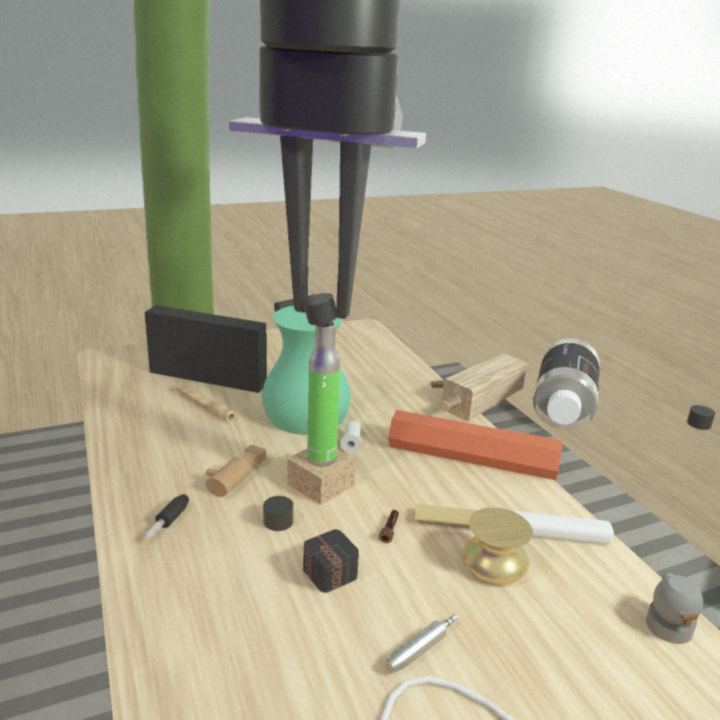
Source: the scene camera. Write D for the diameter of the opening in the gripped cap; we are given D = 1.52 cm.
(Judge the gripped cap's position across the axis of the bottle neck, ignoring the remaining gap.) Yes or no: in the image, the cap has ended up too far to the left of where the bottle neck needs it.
Yes
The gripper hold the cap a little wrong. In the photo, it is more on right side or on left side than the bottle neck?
Left side
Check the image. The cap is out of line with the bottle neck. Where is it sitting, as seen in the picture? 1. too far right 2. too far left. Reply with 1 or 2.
2
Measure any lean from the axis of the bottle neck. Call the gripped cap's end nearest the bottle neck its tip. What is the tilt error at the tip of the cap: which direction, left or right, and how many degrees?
Right, 16°
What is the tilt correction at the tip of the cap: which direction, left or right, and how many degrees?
Left, 16°
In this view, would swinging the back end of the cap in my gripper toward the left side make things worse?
Yes
